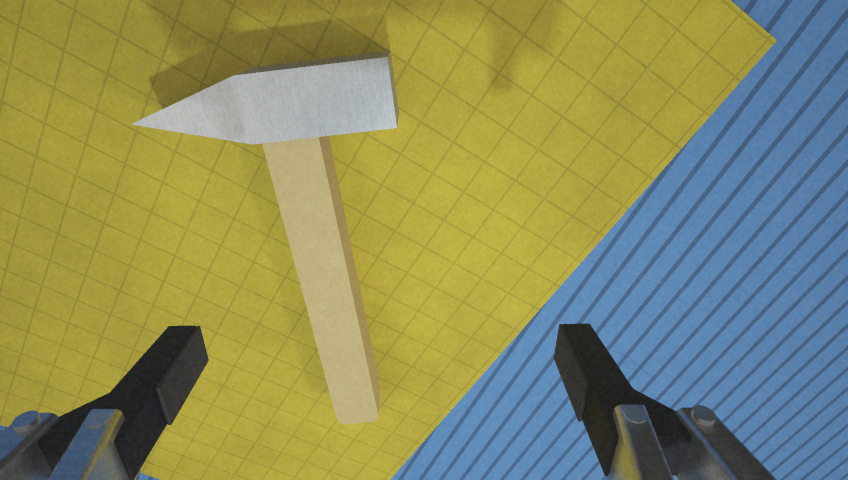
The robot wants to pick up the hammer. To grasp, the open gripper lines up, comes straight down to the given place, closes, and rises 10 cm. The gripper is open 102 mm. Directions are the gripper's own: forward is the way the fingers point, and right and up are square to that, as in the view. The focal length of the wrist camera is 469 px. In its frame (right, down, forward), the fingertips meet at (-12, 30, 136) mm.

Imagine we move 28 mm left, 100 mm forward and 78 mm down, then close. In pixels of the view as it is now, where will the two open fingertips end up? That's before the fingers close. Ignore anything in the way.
(254, 338) and (439, 337)

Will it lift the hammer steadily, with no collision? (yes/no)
no

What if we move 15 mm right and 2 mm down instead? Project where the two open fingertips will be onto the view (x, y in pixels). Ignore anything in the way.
(258, 347) and (606, 345)

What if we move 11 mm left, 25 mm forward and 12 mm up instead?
(193, 265) and (507, 264)

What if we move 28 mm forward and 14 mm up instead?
(230, 254) and (538, 253)

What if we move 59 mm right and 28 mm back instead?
(409, 417) and (831, 413)
